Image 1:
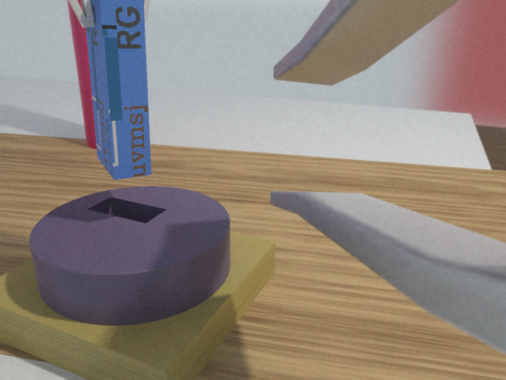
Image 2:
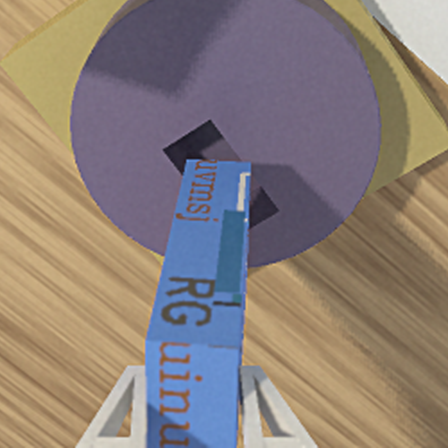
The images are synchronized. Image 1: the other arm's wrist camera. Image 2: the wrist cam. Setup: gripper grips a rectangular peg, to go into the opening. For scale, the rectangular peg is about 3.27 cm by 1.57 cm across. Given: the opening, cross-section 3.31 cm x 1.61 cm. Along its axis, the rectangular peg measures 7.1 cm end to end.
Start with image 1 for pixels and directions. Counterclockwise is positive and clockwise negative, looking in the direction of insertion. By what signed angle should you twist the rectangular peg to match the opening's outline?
+36°
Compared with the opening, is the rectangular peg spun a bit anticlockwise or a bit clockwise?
clockwise
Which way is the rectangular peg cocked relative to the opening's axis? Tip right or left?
left
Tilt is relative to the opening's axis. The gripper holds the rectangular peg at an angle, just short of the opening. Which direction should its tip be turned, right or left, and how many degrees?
Right, 2 degrees
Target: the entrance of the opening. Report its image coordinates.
(127,209)
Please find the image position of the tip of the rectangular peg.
(123,165)
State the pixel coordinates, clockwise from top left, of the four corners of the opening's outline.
(87,209), (110,197), (167,209), (145,223)
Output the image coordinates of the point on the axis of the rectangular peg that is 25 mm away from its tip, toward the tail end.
(119,110)
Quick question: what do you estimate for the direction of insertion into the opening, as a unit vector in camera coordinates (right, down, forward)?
[-0.01, 0.93, 0.37]
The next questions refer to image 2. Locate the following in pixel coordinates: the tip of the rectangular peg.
(217,220)
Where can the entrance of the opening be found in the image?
(221,180)
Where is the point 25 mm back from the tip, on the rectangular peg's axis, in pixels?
(210,276)
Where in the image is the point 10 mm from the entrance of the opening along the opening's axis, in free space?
(219,198)
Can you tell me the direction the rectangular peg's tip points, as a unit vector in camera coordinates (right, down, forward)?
[0.10, -0.29, 0.95]
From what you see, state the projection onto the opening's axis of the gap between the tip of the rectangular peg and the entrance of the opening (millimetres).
21.3
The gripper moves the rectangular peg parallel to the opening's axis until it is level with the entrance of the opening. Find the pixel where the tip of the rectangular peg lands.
(220,180)
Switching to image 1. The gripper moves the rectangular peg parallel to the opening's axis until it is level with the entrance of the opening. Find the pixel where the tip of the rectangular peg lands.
(127,209)
